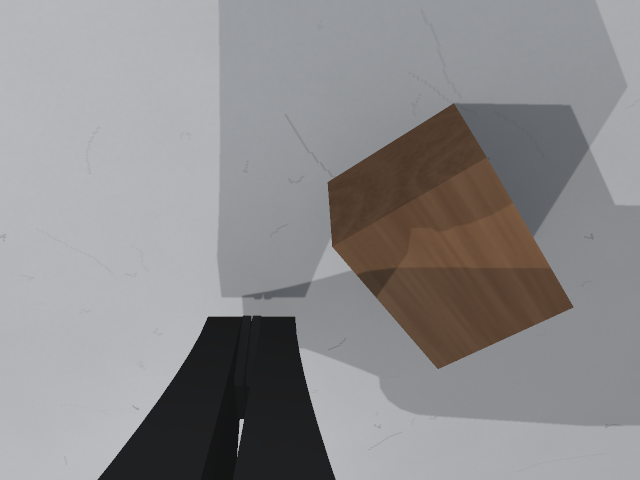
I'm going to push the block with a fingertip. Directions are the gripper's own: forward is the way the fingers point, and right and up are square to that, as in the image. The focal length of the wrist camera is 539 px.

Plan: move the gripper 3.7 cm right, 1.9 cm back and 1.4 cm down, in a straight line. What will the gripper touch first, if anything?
Nothing
